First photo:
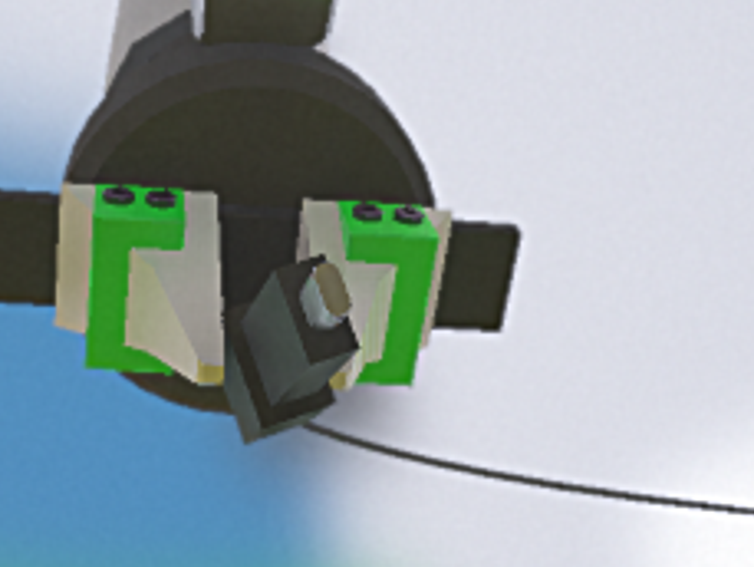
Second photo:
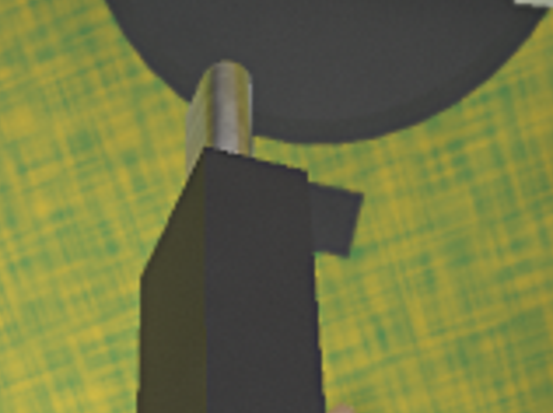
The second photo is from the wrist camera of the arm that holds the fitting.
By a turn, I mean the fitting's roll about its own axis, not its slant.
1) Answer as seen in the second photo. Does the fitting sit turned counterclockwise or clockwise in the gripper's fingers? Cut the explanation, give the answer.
Clockwise

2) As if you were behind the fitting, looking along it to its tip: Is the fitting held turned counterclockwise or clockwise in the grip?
Clockwise

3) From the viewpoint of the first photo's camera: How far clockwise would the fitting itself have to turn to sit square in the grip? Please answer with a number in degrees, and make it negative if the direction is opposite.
21.8

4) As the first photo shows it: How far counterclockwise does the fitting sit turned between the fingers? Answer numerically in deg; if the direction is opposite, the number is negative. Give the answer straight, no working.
21.8
